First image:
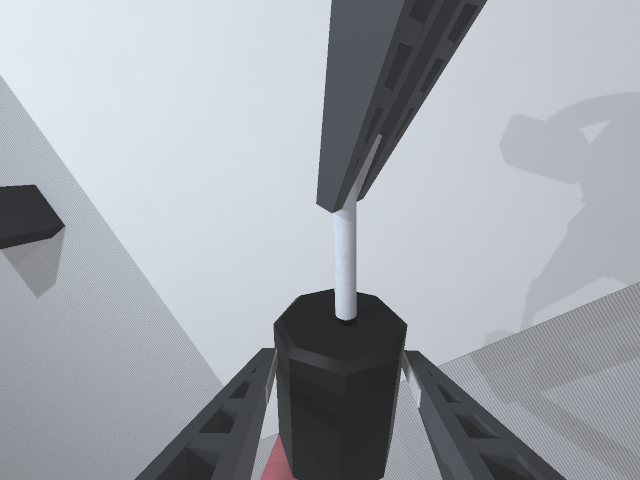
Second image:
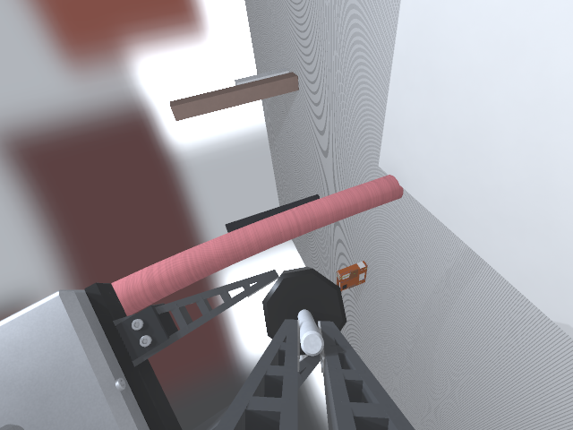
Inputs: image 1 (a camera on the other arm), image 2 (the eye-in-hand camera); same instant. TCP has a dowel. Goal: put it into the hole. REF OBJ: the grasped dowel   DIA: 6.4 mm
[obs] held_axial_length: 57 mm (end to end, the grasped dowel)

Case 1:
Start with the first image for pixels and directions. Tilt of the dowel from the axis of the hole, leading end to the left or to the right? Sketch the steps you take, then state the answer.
Leading end at [346, 315]
30 mm back along its center line: [344, 220]
If it were straight, that would be at [350, 220]
The difference has a component of 6.4 px to the left
At about 3.76 px/mm, that's 6.4 / 3.76 = 1.7 mm
Its tail end leans asin(1.7 / 30) = 3° that way, so its leading end points to the right
Answer: right

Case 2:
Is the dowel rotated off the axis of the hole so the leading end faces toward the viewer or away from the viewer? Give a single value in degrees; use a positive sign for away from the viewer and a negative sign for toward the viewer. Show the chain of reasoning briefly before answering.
If it were straight, the dowel would be seen about 55° from end-on
It's seen about 56° from end-on
Its tail end leans 56 - 55 = 1° away from the viewer, so its leading end points toward the viewer
Answer: -1

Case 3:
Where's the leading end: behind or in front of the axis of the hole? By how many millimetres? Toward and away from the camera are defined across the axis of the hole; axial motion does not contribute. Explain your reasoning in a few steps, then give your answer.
Leading end at [346, 315], hole at [348, 319]
Gap along the axis ≈ 1.7 mm
Pushed straight in, it lands at [345, 320]
Its miss has a component of 1.1 px toward the viewer
Scale that way ≈ 1.98 px/mm
Offset = 1.1 / 1.98 = 0.6 mm
Answer: 0.6 mm in front

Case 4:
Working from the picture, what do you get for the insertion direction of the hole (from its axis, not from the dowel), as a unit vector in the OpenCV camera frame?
[-0.01, 0.93, 0.37]

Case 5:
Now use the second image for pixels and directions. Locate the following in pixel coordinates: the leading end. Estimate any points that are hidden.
[304, 316]

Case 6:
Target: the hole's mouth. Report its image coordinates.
[306, 316]

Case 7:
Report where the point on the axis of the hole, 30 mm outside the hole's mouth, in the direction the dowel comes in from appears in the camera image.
[310, 332]

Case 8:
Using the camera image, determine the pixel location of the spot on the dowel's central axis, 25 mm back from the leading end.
[307, 325]

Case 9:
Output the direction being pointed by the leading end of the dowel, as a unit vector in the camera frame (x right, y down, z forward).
[0.03, 0.22, 0.98]

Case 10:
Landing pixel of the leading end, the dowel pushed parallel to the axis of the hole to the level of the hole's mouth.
[304, 315]

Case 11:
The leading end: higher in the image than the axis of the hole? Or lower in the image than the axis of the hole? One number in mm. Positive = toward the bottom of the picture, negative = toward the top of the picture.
-0.4
